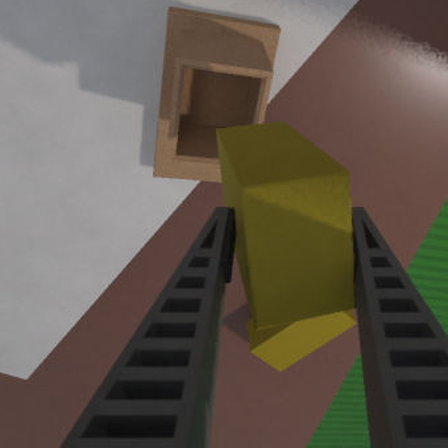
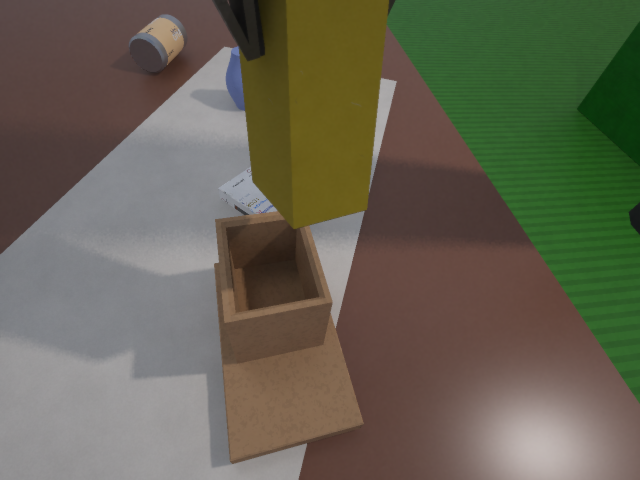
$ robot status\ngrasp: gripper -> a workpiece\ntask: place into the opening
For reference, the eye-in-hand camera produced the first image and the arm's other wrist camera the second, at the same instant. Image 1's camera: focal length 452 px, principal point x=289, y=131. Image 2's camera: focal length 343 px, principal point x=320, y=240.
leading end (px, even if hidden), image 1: x=254, y=170
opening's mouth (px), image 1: x=217, y=119
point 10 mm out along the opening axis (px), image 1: x=218, y=129
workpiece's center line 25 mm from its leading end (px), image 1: x=265, y=189
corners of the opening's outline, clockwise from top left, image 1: x=185, y=69, x=262, y=79, x=245, y=163, x=175, y=157
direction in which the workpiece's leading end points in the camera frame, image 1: [-0.23, -0.19, 0.95]
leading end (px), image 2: x=305, y=196
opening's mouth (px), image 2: x=269, y=257
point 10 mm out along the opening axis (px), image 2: x=268, y=244
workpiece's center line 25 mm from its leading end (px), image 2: x=305, y=128
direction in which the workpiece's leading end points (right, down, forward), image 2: [-0.02, 0.83, 0.56]
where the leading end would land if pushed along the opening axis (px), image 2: x=302, y=256
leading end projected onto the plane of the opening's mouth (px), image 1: x=246, y=127
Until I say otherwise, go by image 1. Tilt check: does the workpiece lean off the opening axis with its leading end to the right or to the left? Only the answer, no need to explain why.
left
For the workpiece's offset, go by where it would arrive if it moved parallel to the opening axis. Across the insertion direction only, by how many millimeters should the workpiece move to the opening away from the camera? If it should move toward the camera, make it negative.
-6.0 mm
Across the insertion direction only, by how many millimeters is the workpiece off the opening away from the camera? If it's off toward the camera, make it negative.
+6.0 mm
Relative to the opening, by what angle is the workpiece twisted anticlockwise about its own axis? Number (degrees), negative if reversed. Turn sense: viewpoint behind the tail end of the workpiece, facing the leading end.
13.0
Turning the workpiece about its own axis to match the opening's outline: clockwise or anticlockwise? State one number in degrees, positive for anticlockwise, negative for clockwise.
-13.0
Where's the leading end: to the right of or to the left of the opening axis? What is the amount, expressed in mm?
13.4 mm right
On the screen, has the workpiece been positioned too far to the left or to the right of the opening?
It has been positioned too far to the right.
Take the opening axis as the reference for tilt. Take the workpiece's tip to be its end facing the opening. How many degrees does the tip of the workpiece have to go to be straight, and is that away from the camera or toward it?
16.7°, toward the camera
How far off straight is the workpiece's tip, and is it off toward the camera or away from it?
16.7°, away from the camera
